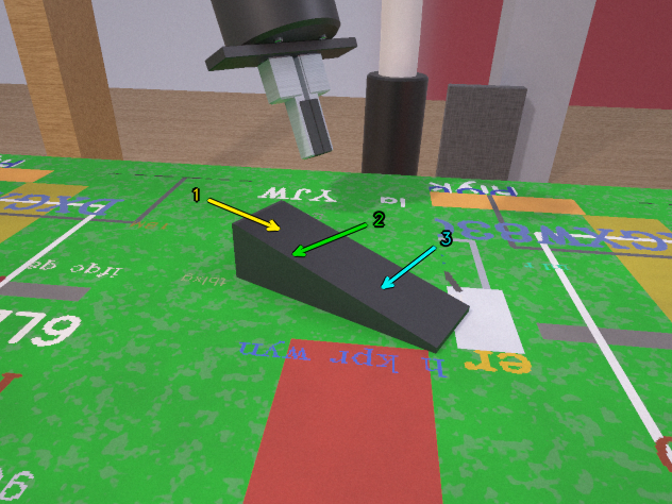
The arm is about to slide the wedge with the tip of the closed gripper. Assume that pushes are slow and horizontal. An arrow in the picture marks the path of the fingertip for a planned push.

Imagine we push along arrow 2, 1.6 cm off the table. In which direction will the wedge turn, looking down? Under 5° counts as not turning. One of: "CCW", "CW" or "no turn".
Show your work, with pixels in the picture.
The push goes from [365, 224] to [294, 254].
In the picture, it goes mostly left.
The center of mass is at [322, 266]. Projected to the push's height, it's at [322, 256].
The push's line passes above the center of mass.
Pushing left, above the center of mass, turns it counterclockwise.
Answer: CCW
